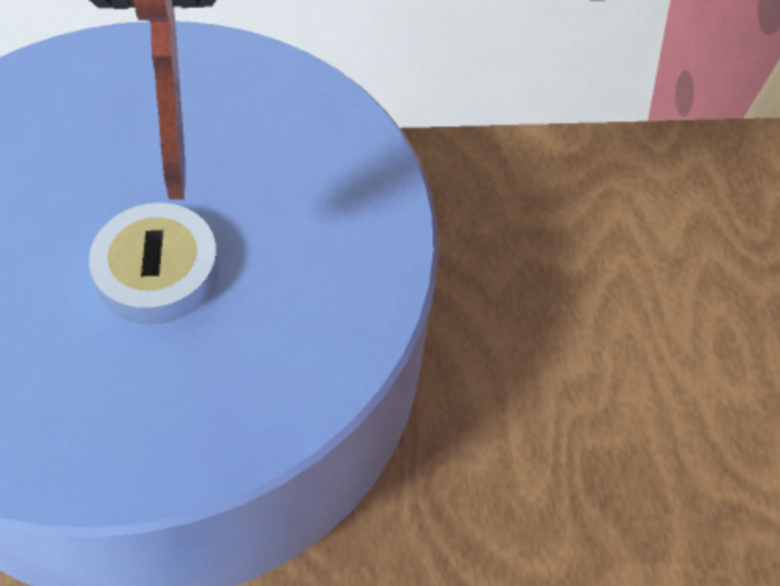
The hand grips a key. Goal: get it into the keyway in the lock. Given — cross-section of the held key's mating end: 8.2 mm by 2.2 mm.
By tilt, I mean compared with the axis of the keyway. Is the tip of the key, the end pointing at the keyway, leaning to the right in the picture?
No

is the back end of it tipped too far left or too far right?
right

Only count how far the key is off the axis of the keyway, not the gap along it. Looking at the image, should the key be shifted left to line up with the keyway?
Yes

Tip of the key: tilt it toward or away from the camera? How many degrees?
Away, 3°

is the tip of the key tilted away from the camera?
no

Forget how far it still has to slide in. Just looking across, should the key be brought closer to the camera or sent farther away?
farther away
